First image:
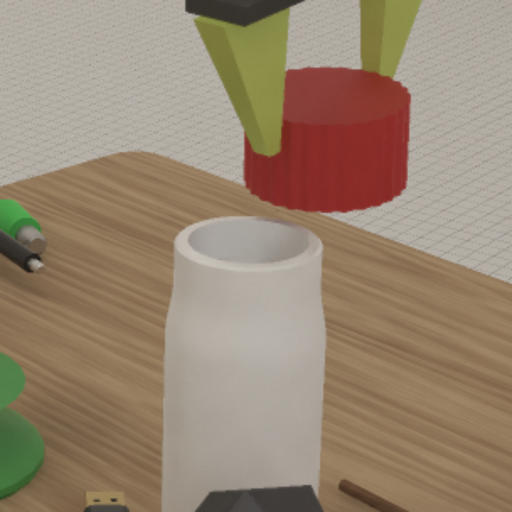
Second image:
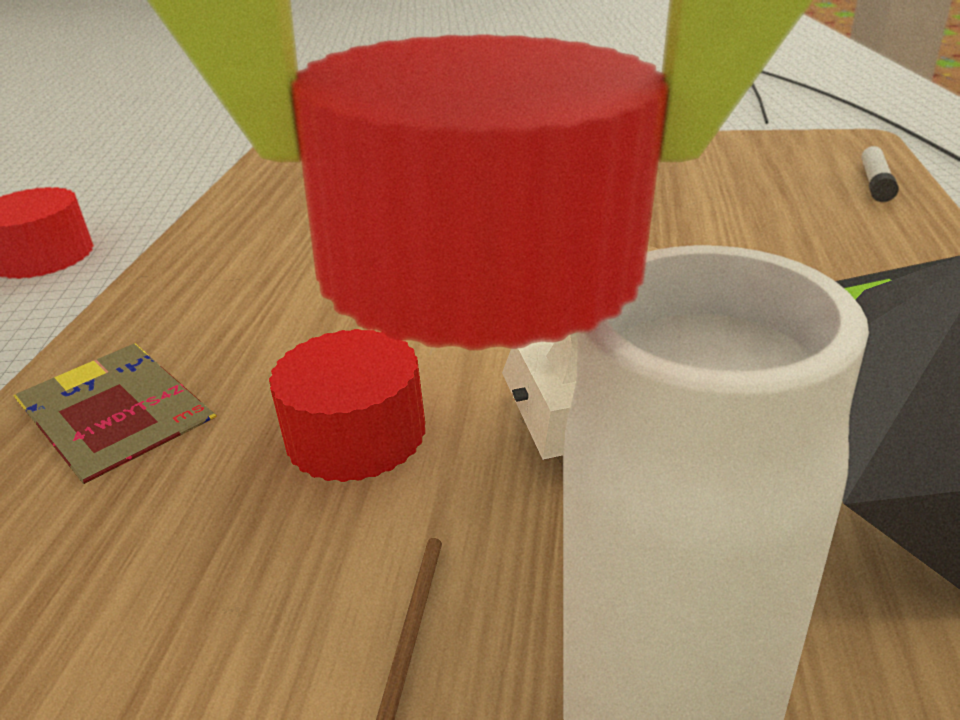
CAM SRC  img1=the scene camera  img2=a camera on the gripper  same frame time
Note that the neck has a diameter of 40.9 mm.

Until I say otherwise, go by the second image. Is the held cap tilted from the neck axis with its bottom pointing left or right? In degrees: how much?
3° left
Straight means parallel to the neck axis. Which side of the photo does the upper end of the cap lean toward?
The right.
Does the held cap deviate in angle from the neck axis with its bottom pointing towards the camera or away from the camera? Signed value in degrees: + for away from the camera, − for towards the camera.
-1
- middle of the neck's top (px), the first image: (248, 241)
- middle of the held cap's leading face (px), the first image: (324, 180)
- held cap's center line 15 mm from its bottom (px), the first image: (326, 132)
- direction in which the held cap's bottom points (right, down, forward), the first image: [0.06, 0.91, 0.42]
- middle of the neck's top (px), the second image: (717, 305)
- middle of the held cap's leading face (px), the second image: (480, 263)
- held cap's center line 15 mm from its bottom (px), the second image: (480, 161)
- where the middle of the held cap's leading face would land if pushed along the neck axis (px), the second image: (483, 315)
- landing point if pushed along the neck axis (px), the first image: (323, 208)
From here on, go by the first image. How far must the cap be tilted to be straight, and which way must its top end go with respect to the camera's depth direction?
3 degrees, top end away from the camera
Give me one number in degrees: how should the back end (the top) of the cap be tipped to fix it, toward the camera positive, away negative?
-3°
